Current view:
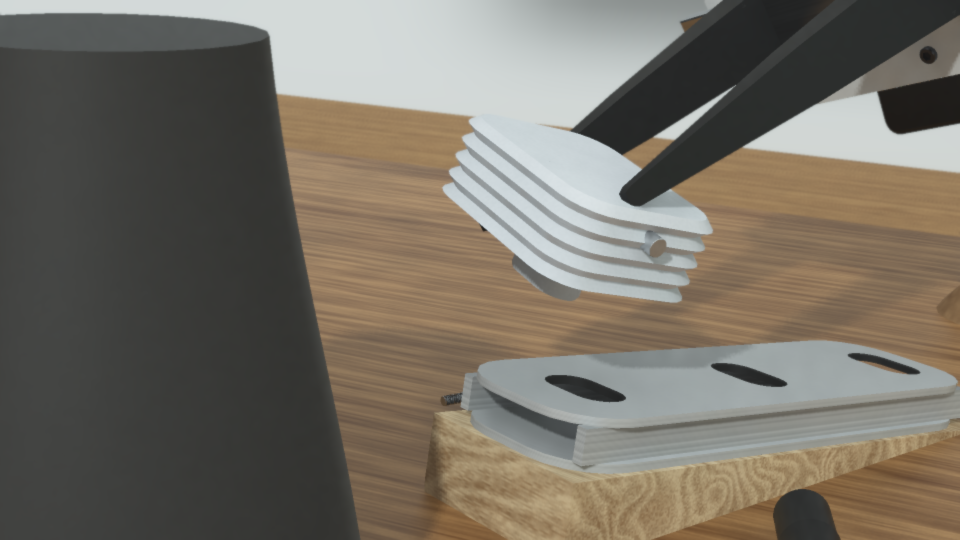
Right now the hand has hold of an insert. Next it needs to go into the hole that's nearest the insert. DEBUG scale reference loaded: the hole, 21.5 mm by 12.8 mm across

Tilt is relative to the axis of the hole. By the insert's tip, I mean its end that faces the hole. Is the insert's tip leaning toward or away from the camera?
It's leaning away from the camera.

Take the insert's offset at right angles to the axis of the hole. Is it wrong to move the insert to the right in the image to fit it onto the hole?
No

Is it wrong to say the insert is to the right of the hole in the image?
Yes

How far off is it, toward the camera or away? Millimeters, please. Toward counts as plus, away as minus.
-8 mm

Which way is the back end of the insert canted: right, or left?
It's canted right.

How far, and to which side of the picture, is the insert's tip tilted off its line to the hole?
13.9° to the left
